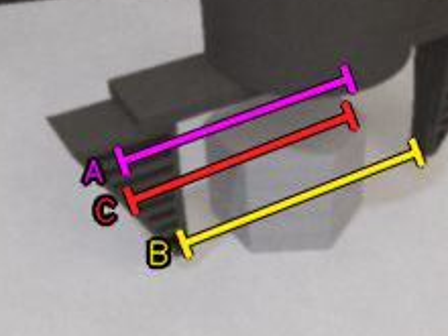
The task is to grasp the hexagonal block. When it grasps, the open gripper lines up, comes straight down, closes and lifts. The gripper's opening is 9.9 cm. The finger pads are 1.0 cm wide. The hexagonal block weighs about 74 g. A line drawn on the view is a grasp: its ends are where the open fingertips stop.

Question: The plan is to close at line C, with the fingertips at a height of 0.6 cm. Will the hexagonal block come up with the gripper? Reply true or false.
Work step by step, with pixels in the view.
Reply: Open fingertips: [131, 200] and [349, 115]
Way in: clear.
The fingers overlap it by 3.3 cm from their tips.
They meet a corner or a slope.
That's too steep for friction to hold.
Answer: false
